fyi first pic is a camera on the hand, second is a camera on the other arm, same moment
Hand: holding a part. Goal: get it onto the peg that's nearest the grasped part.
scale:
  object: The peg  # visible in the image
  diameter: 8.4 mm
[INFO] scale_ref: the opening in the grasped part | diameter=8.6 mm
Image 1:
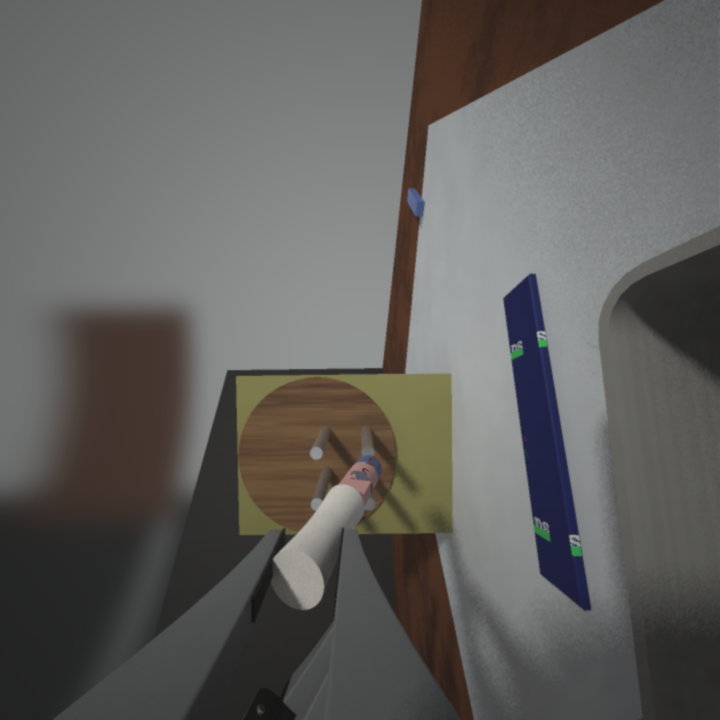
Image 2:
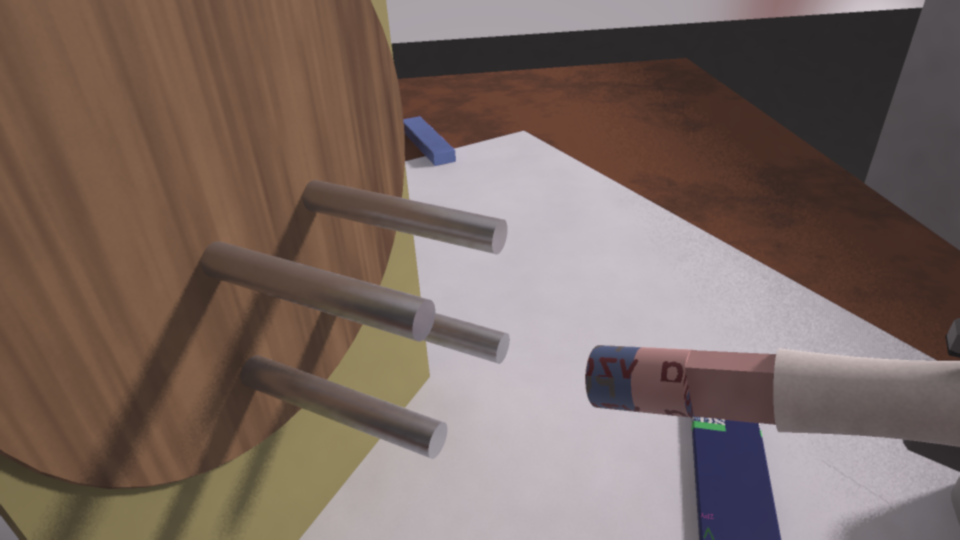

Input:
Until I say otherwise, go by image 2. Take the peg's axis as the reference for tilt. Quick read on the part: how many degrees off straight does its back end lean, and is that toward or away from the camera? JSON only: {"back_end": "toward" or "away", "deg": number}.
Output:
{"back_end": "toward", "deg": 12}
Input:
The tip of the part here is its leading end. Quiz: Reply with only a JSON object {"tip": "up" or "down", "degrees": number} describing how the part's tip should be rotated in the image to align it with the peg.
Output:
{"tip": "up", "degrees": 11}
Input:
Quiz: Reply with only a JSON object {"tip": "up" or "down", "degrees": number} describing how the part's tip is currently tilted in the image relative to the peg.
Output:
{"tip": "down", "degrees": 11}
